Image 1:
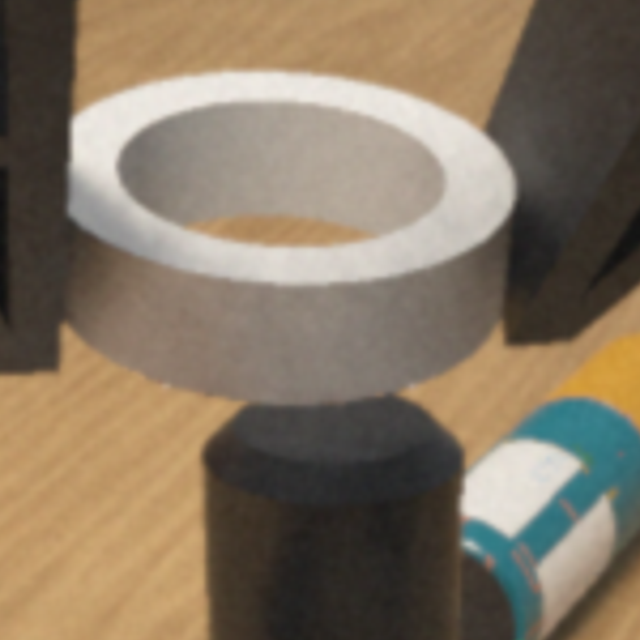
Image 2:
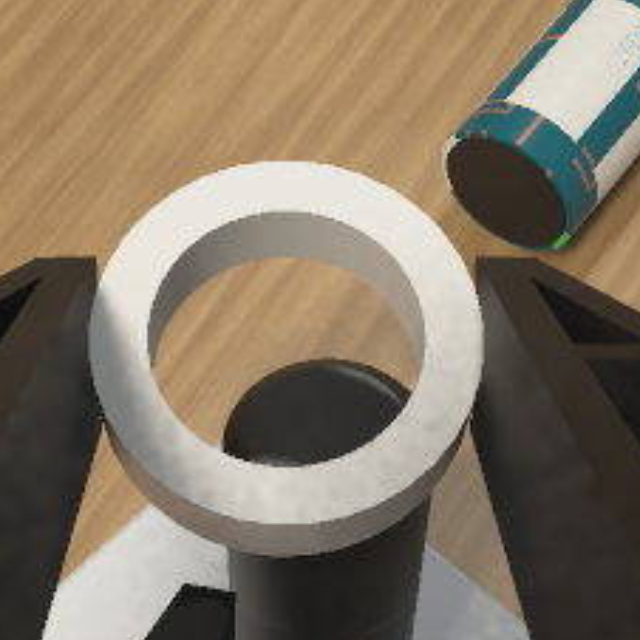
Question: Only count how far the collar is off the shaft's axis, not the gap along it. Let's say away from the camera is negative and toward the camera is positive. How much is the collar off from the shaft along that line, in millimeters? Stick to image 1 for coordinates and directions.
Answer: +0.7 mm

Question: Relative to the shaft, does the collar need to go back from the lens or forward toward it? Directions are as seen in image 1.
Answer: Back from the lens, 0.7 mm.

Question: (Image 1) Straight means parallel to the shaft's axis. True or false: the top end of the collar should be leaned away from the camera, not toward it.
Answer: True

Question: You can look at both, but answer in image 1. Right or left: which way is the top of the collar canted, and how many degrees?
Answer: Right, 2 degrees

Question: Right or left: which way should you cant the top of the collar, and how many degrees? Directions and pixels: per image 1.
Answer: Left, 2 degrees

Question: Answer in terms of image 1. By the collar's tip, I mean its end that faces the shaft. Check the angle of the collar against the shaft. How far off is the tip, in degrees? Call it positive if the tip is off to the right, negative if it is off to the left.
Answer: -2°

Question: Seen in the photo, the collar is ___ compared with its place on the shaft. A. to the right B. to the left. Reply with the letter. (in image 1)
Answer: B
